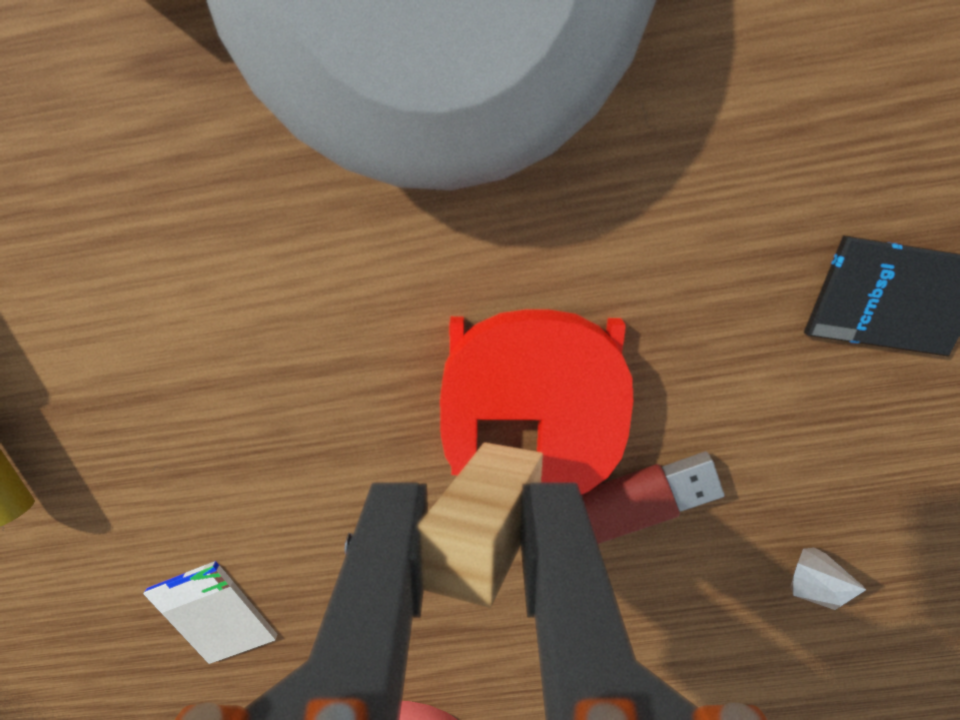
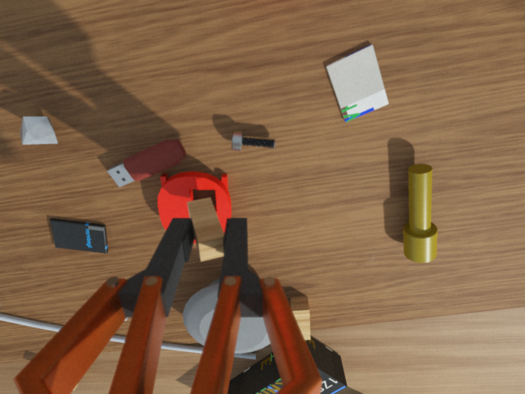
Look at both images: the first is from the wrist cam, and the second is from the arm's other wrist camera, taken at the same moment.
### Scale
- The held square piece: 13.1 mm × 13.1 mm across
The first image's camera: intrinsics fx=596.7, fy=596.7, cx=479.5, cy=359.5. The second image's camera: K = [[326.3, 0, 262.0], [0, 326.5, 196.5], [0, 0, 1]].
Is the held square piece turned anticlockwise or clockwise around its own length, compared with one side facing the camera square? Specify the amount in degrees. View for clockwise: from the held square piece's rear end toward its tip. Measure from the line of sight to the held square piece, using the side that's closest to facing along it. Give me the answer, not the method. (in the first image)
anticlockwise, 26 deg
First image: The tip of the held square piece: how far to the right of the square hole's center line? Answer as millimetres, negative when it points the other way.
0.2
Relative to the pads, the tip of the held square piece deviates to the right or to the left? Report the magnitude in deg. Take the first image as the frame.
right, 20 deg
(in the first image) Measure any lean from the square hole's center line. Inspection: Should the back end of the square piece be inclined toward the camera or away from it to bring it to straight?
The back end should be inclined 9° away from the camera.
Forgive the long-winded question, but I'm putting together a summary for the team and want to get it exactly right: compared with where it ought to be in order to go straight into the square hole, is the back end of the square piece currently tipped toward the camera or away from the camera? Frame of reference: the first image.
Toward
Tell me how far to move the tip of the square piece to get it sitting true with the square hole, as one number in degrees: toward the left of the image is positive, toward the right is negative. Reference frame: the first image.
19°
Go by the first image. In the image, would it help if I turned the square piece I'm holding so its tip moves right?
No
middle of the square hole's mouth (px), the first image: (508, 447)
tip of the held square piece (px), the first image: (511, 474)
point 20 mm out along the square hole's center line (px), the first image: (512, 501)
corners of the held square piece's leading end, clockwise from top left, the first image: (484, 442), (542, 452), (539, 506), (482, 495)
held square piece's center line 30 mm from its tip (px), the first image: (462, 553)
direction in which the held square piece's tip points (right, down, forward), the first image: [0.33, -0.29, 0.90]
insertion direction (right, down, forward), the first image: [0.00, -0.41, 0.91]
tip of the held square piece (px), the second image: (199, 208)
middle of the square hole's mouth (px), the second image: (203, 200)
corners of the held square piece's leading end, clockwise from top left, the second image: (187, 201), (210, 197), (212, 215), (189, 220)
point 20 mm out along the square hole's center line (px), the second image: (197, 219)
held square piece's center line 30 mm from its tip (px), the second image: (211, 244)
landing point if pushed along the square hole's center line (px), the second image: (202, 200)
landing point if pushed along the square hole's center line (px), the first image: (509, 449)
